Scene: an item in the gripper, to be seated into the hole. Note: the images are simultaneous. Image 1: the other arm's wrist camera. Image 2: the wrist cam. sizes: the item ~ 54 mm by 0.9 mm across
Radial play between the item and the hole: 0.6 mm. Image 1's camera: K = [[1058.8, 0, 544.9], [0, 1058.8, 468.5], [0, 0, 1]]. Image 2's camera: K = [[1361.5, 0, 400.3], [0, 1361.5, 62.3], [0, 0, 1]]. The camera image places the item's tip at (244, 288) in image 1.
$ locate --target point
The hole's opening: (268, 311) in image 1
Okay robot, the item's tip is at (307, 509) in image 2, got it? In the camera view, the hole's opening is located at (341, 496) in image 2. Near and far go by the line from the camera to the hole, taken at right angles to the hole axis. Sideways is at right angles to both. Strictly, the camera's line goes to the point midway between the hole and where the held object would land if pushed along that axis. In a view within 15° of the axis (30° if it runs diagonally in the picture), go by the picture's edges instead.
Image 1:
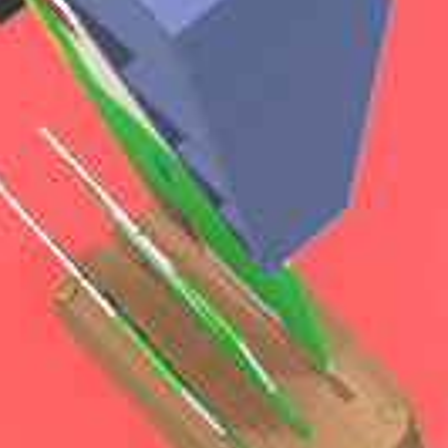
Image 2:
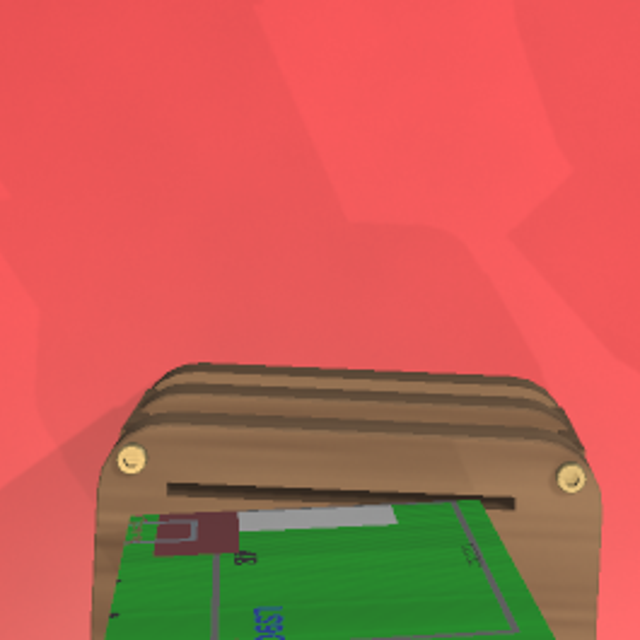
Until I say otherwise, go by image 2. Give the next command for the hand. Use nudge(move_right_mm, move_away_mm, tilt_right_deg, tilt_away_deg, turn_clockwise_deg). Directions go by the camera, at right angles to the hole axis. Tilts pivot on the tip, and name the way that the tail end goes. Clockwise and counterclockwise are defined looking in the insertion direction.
nudge(5.1, -1.0, -6, 1, 3)
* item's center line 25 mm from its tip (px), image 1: (219, 241)
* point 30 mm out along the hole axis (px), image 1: (229, 247)
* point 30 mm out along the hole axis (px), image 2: (336, 569)
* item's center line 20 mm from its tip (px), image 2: (315, 558)
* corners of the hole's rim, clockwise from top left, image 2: (168, 482), (514, 497), (513, 510), (167, 496)
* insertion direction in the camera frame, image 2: [-0.02, -0.01, 1.00]
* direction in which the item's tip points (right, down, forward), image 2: [-0.12, -0.01, 0.99]
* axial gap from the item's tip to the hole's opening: 4.8 mm
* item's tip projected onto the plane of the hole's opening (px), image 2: (309, 499)
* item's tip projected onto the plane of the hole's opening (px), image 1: (250, 297)
